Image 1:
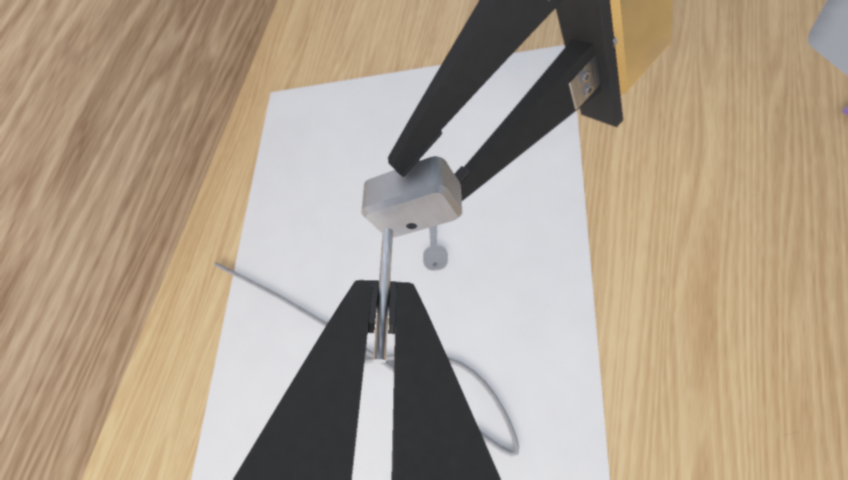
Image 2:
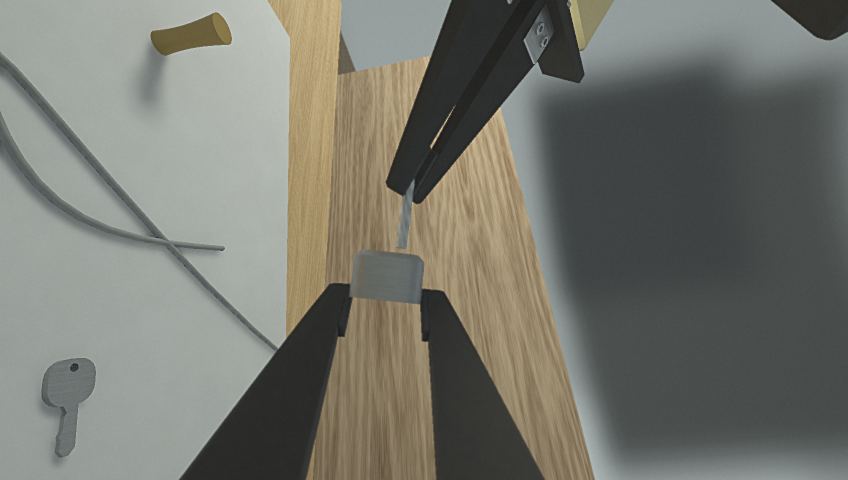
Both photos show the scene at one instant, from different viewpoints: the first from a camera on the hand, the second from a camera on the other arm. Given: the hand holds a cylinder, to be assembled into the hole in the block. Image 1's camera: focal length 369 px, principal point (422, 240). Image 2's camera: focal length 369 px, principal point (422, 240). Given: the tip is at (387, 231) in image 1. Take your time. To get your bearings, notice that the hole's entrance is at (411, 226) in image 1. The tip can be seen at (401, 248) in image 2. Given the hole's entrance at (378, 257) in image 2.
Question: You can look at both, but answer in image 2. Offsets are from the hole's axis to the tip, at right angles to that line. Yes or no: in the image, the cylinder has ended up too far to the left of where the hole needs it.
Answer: No
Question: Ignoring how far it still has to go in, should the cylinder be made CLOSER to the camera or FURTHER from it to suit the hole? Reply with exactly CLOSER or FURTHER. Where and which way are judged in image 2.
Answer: CLOSER
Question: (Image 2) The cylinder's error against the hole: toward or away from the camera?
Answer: Away
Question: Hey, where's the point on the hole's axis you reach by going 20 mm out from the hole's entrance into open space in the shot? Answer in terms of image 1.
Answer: (411, 269)
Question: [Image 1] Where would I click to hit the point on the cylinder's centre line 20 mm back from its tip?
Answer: (384, 277)
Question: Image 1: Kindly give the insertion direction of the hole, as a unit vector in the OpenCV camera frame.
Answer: [-0.01, -0.85, 0.53]
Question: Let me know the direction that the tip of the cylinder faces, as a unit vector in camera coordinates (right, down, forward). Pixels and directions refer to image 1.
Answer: [0.00, -0.85, 0.53]
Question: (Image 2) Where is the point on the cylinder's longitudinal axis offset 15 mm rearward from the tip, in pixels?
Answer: (405, 211)
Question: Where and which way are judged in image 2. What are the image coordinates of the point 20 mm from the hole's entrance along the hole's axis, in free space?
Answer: (384, 206)
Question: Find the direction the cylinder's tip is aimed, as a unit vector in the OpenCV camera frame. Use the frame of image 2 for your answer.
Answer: [-0.11, 0.98, -0.18]
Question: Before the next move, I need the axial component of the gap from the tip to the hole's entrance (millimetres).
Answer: 5
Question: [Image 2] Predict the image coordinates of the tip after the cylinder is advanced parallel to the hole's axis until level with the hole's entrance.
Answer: (399, 261)
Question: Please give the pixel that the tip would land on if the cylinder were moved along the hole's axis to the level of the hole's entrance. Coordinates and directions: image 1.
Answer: (388, 219)
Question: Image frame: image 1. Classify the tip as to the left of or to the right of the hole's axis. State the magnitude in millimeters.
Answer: 9 mm left
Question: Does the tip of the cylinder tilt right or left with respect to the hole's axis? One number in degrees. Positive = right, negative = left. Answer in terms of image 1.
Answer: 1
